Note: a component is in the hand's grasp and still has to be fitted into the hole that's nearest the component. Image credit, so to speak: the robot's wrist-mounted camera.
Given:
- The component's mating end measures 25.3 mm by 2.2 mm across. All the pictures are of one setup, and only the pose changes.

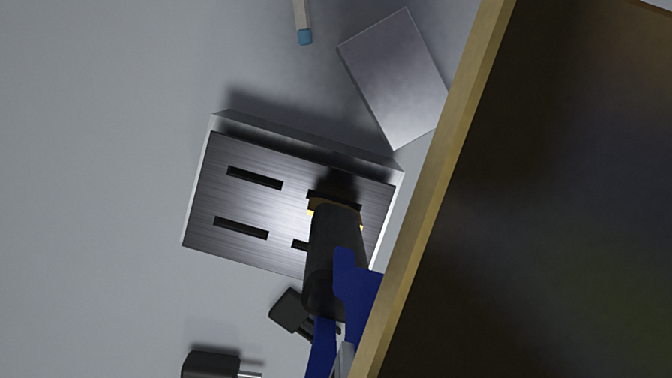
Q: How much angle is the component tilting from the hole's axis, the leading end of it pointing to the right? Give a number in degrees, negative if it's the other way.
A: 0
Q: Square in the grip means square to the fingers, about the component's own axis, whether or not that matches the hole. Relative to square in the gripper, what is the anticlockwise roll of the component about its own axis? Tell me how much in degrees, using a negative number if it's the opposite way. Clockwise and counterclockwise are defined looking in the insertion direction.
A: 0
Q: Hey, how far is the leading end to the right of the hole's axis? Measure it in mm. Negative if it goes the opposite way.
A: 0.0
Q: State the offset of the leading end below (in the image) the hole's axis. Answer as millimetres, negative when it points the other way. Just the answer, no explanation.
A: 0.0
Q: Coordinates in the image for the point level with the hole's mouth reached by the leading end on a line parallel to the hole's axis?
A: (334, 201)

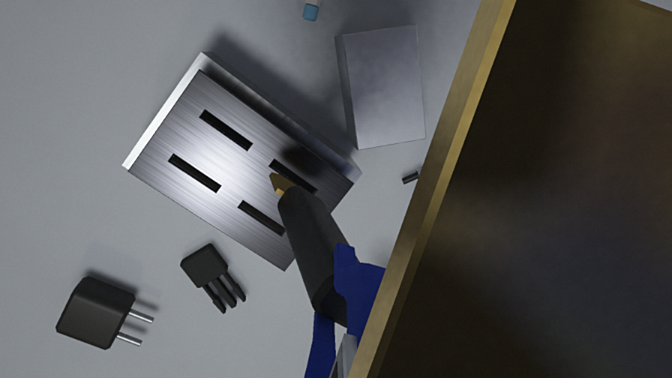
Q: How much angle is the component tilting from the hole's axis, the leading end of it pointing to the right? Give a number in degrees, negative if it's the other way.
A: -7
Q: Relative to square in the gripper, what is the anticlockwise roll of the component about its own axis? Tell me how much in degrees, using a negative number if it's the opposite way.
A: -19
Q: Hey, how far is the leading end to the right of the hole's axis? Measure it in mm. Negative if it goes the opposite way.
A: -2.4
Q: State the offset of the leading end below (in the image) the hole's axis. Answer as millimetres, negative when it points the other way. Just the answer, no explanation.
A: -1.8
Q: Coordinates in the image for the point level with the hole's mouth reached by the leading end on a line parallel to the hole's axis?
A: (288, 175)

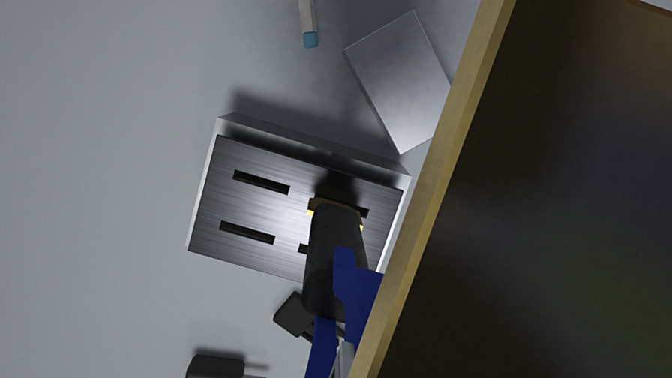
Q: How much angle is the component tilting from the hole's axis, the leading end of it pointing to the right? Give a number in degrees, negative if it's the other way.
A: 0
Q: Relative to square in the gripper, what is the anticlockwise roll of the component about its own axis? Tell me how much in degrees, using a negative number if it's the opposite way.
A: 0
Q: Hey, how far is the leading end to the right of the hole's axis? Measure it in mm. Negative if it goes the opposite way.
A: -3.4
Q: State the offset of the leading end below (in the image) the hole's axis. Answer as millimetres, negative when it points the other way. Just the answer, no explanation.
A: -1.8
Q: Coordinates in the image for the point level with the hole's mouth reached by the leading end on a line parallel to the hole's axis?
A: (334, 202)

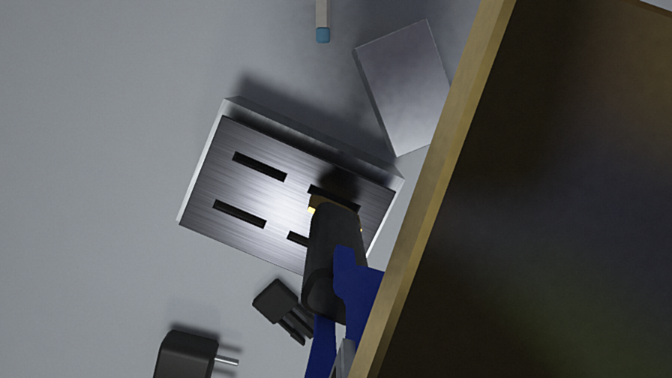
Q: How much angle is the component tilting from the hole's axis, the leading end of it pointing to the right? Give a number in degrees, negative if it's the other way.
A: 0
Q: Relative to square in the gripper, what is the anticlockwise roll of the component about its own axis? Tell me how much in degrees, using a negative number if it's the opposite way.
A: -7
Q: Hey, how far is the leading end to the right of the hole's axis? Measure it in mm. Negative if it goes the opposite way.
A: 0.0
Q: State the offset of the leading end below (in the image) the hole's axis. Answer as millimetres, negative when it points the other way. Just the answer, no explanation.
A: 0.1
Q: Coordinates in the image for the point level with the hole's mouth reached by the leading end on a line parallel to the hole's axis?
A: (334, 199)

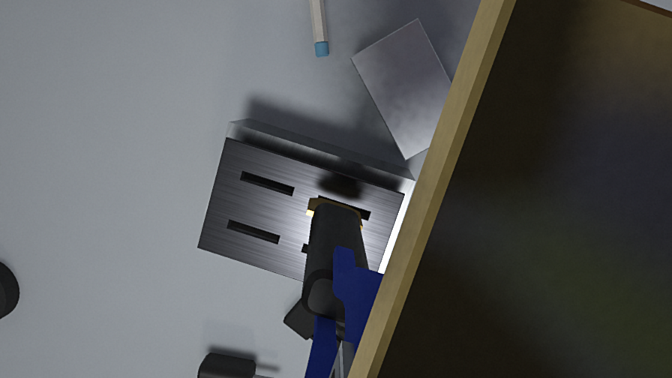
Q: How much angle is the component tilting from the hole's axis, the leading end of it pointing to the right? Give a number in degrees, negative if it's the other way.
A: -5
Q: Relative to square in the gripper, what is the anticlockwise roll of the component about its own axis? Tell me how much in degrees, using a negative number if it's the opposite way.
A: 0
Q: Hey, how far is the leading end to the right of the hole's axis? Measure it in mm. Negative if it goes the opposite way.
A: -4.3
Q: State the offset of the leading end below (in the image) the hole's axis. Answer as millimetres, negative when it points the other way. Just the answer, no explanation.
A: -4.1
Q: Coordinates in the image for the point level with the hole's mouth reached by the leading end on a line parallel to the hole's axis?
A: (335, 200)

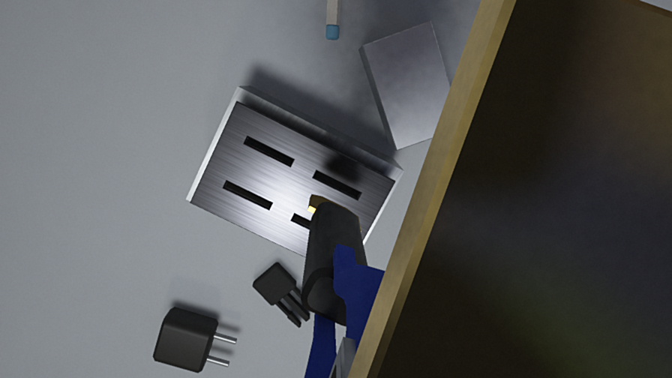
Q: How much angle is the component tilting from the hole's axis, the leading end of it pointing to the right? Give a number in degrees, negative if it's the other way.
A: 0
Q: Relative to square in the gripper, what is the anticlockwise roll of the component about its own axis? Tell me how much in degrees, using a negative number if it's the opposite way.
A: -10
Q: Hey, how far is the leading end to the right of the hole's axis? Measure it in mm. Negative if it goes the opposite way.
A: -2.0
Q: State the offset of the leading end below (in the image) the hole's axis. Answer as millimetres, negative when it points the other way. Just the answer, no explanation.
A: 3.8
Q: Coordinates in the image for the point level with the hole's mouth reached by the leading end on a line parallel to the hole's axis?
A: (333, 192)

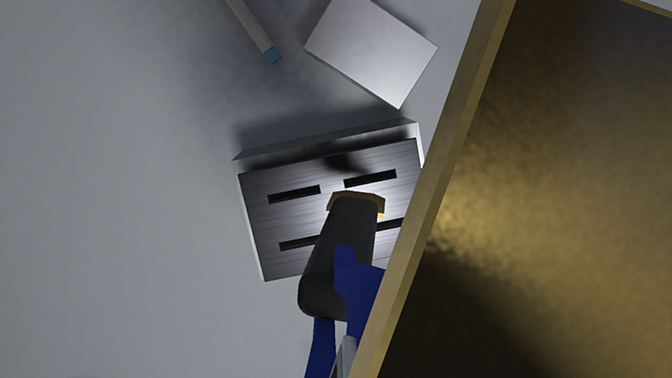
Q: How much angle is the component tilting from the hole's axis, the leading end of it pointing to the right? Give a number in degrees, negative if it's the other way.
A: 9
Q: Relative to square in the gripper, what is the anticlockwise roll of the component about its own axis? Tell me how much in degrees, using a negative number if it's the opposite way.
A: 11
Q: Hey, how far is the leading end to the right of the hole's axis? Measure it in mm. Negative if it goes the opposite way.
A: -6.8
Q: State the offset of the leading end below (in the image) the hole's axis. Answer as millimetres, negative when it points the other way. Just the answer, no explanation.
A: 3.4
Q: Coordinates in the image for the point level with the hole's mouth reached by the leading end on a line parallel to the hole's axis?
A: (357, 185)

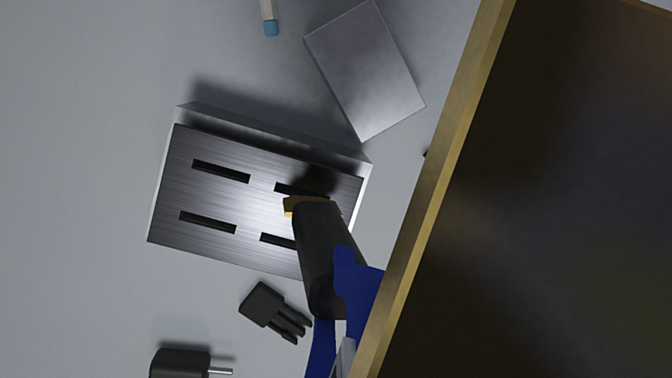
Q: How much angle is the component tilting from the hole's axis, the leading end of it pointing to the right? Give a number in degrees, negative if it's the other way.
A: -5
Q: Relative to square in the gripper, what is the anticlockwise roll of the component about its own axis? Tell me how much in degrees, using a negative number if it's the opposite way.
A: 11
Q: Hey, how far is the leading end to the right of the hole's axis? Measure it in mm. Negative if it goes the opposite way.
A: 2.6
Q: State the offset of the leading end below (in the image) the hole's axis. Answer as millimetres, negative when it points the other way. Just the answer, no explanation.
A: 0.9
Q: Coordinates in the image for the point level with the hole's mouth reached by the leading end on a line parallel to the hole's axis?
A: (307, 195)
